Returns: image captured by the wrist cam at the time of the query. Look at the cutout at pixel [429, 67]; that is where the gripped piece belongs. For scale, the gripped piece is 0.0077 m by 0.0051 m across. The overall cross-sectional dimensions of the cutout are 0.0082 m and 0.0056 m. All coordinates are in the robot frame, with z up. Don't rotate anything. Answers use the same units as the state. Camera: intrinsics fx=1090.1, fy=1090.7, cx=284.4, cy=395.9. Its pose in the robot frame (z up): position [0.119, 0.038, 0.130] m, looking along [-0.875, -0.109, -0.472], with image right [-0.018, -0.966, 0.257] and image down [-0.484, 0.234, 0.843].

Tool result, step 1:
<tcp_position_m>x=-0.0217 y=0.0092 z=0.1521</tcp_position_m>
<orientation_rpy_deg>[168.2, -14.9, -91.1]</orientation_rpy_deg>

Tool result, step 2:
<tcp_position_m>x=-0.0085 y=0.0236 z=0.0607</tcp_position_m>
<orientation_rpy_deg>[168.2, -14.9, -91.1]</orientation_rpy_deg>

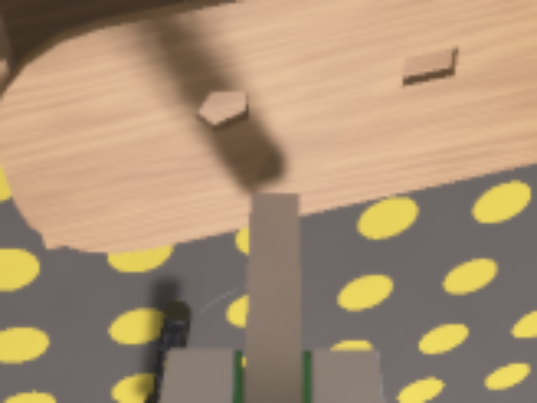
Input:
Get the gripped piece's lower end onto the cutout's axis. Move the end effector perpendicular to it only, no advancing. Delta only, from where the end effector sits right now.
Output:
x=0.0196 y=-0.0248 z=0.0000
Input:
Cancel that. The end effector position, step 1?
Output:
x=-0.0217 y=0.0092 z=0.1521
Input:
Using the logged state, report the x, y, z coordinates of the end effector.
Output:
x=-0.0085 y=0.0236 z=0.0607
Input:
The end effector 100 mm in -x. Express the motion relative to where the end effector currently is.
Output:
x=-0.1000 y=0.0000 z=0.0000
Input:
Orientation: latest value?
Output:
[168.2, -14.9, -91.1]
